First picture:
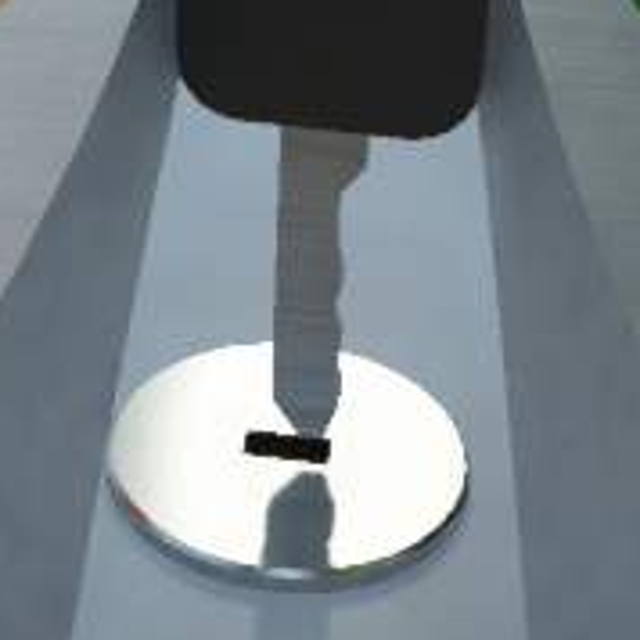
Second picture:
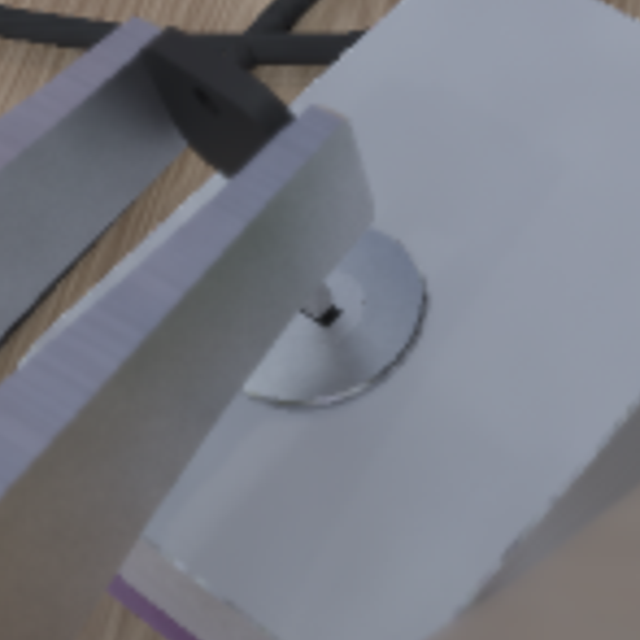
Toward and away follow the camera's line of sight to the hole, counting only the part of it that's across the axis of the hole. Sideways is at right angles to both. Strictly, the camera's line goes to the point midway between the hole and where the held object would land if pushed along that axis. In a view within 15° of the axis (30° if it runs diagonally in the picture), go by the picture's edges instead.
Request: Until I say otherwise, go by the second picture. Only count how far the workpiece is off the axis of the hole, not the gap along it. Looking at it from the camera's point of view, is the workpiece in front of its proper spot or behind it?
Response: front
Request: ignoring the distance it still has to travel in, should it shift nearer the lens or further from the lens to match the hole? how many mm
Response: further from the lens, 2.0 mm
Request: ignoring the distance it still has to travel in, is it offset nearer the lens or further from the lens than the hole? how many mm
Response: nearer the lens, 2.0 mm
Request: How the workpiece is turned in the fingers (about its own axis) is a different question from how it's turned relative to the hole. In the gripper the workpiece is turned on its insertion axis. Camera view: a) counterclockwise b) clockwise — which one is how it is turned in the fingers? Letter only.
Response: b
